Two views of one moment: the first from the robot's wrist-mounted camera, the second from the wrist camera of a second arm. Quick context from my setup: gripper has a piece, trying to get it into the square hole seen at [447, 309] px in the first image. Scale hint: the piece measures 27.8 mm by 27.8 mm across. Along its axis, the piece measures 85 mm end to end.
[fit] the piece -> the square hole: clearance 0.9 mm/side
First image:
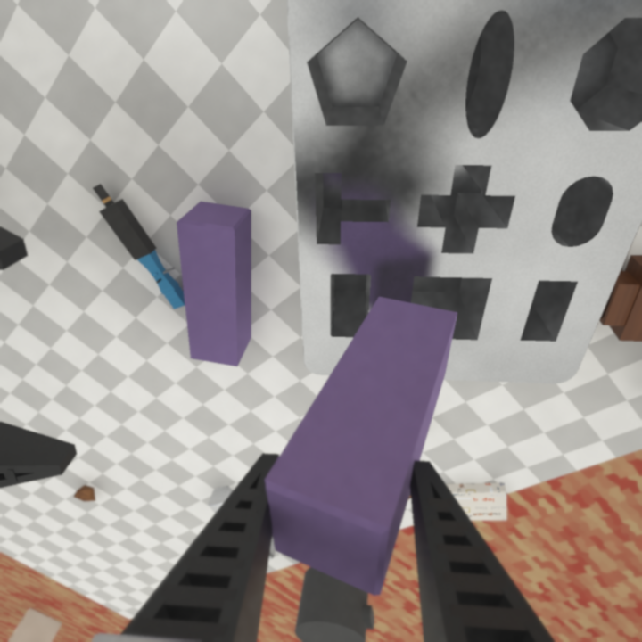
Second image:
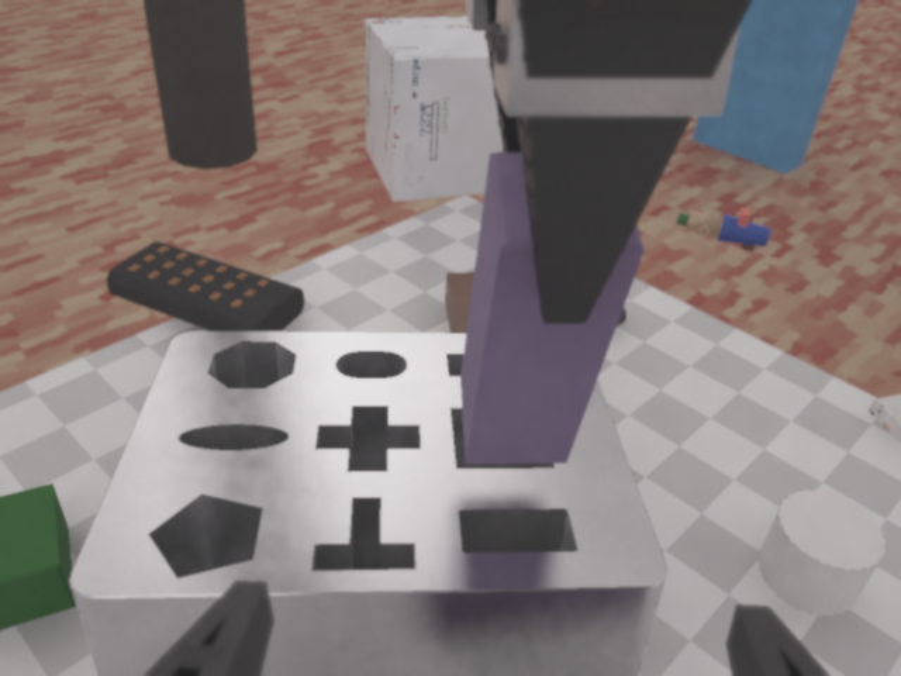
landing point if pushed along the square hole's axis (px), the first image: (408, 308)
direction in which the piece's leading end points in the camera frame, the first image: [0.40, -0.52, 0.75]
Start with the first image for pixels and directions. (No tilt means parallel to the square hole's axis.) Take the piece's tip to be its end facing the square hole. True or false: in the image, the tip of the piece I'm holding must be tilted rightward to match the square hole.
False
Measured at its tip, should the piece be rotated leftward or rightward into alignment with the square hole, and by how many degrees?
Leftward, 18°
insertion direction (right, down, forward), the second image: [-0.05, 0.84, 0.54]
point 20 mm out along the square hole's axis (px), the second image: (505, 384)
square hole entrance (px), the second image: (500, 436)
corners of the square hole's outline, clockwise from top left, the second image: (449, 407), (539, 407), (555, 468), (456, 468)
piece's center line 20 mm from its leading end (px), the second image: (520, 382)
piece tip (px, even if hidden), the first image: (413, 334)
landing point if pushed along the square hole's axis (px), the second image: (505, 470)
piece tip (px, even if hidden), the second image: (511, 422)
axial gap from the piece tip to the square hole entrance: 18 mm
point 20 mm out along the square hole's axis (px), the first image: (456, 339)
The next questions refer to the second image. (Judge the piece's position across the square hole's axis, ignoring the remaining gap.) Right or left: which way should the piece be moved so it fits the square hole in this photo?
left
